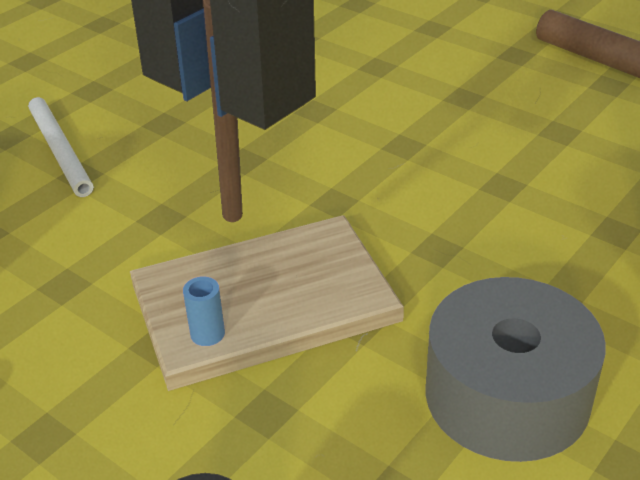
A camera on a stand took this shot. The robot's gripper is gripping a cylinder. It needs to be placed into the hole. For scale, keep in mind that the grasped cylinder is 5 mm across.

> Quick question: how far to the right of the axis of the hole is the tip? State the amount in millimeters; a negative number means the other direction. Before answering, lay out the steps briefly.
Tip at (232, 214), hole at (200, 288)
Gap along the axis ≈ 22.6 mm
Pushed straight in, it lands at (240, 283)
Its miss has a component of 39.8 px right
Scale that way ≈ 3.92 px/mm
Offset = 39.8 / 3.92 = 10.2 mm
So: 10.2

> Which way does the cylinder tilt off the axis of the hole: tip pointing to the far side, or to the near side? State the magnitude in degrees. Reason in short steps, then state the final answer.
If it were straight, the cylinder would be seen about 52° from end-on
It's seen about 33° from end-on
Its rear end leans 52 - 33 = 19° to the near side, so its tip points to the far side
So: Far side, 19 degrees
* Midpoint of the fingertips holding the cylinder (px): (228, 93)
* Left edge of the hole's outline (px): (188, 290)
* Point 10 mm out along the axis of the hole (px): (196, 259)
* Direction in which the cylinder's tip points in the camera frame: [-0.04, 0.52, 0.85]
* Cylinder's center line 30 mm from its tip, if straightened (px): (220, 108)
